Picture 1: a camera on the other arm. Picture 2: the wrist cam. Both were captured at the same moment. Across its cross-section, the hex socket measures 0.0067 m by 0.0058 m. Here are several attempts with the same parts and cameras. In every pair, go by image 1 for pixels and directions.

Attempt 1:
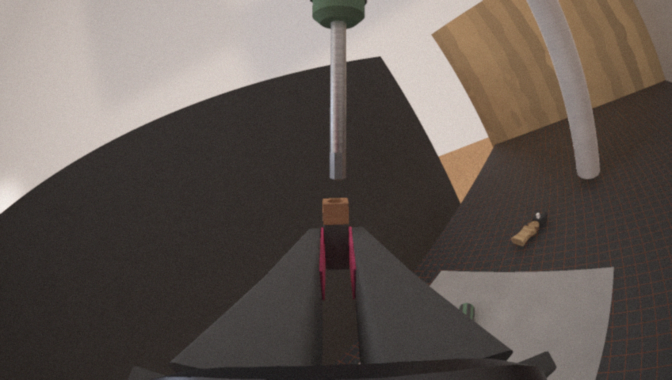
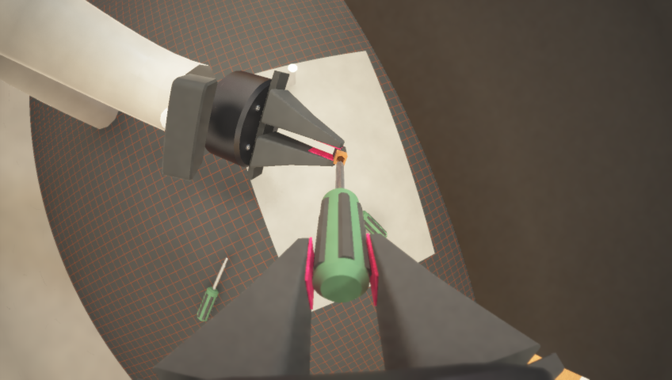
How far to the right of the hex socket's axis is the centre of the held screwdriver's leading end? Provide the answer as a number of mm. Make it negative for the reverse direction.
1.3
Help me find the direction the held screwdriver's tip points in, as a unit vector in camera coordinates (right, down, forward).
[0.00, 0.97, 0.23]

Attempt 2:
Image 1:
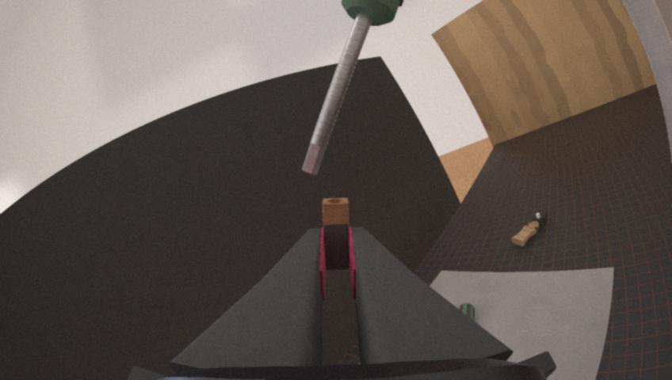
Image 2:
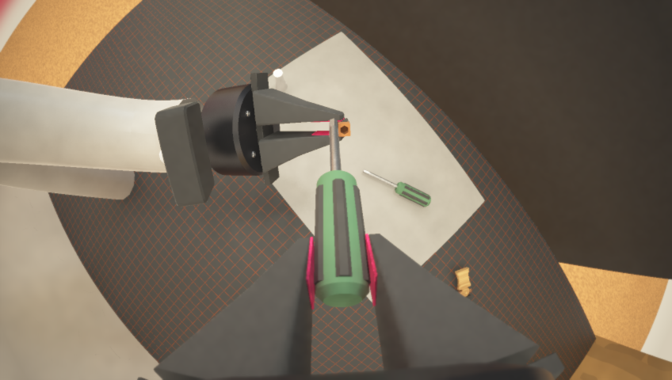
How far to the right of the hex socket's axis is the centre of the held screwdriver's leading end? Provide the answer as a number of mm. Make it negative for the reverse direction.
-9.0
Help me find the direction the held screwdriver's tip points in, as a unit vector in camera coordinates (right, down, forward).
[-0.33, 0.92, 0.20]

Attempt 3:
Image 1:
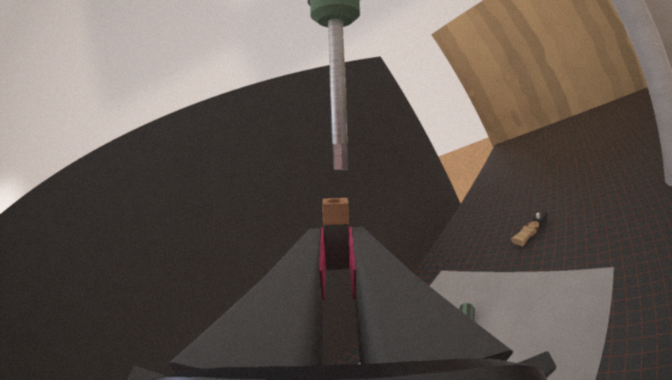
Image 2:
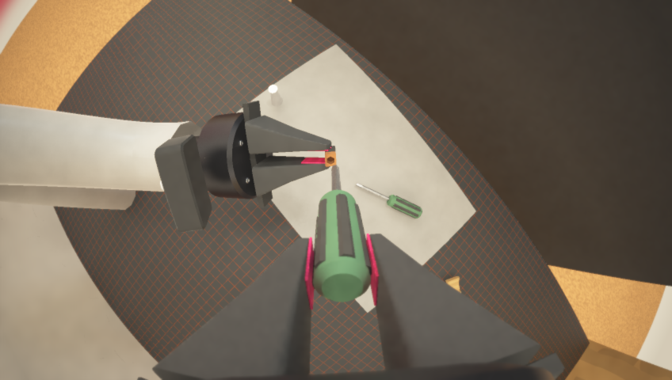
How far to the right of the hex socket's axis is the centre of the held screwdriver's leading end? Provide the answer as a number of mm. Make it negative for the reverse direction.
2.5
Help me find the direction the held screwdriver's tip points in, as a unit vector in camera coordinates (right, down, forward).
[0.03, 0.98, 0.21]

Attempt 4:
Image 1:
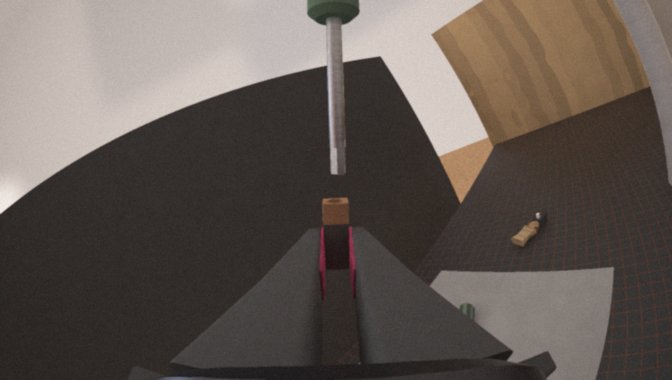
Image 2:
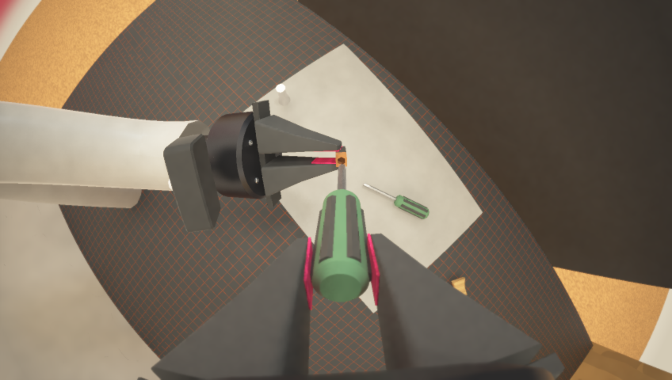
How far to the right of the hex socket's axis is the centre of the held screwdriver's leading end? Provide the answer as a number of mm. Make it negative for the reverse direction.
1.5
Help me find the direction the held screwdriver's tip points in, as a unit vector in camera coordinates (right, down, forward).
[0.03, 0.97, 0.24]

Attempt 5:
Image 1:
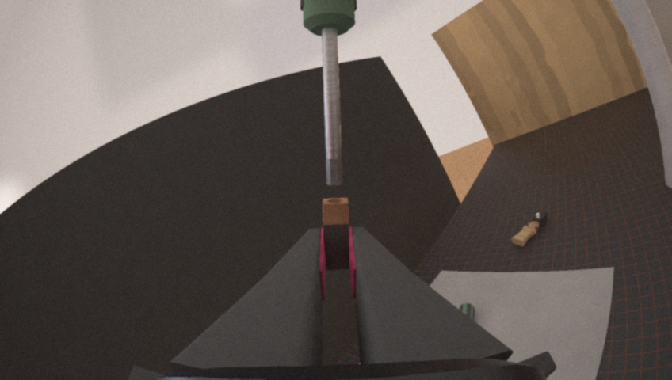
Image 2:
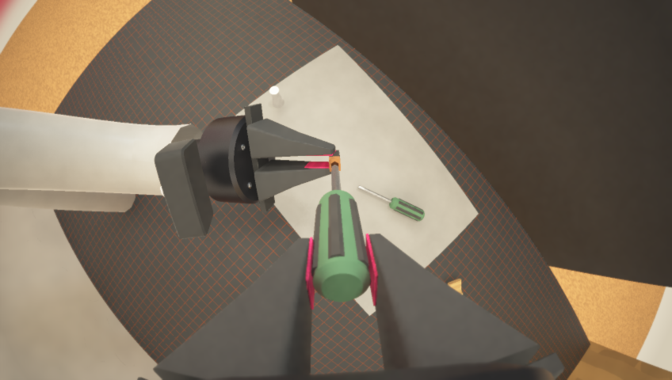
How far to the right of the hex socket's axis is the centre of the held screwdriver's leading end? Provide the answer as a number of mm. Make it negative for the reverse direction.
0.0
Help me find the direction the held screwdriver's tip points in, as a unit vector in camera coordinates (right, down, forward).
[0.03, 0.98, 0.21]

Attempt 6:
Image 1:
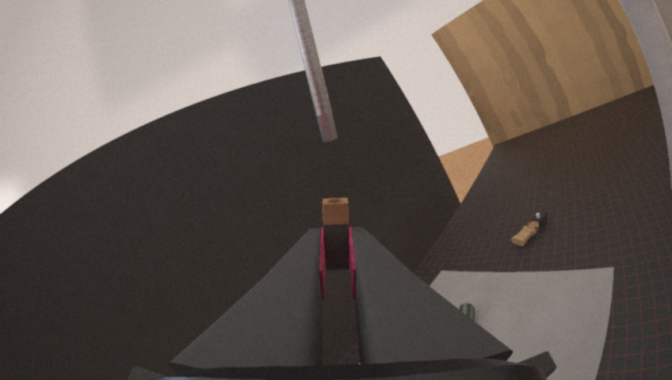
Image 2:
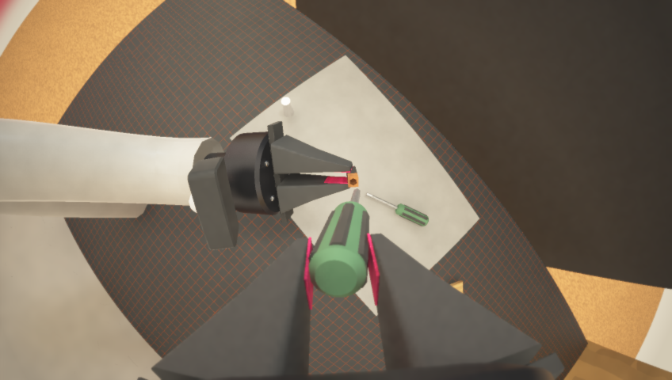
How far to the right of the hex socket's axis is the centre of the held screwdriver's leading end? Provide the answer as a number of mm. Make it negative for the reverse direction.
-1.0
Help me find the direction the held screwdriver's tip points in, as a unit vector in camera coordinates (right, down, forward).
[0.22, 0.91, 0.35]
